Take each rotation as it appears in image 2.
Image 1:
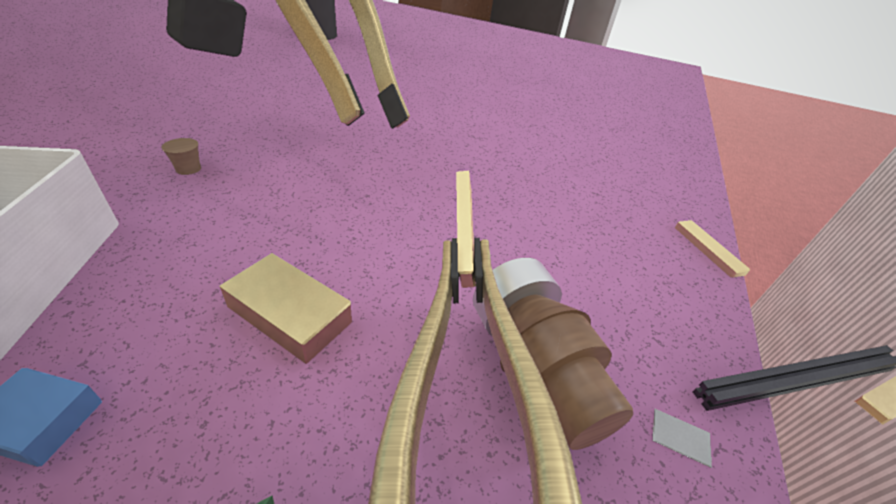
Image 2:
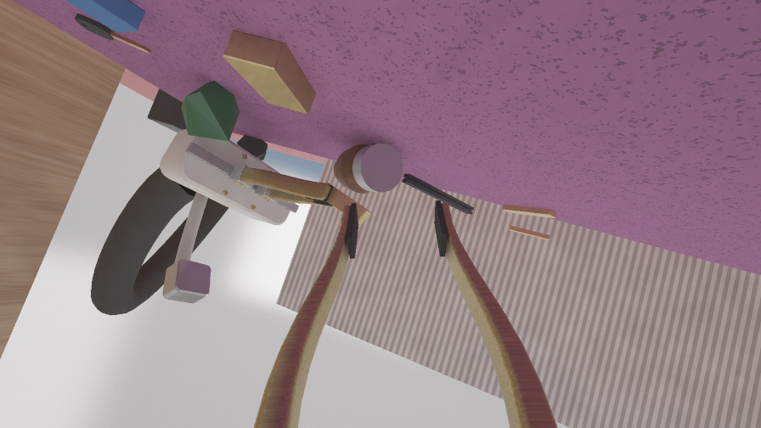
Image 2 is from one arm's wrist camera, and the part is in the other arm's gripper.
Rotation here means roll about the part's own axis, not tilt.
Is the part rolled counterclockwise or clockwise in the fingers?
Clockwise
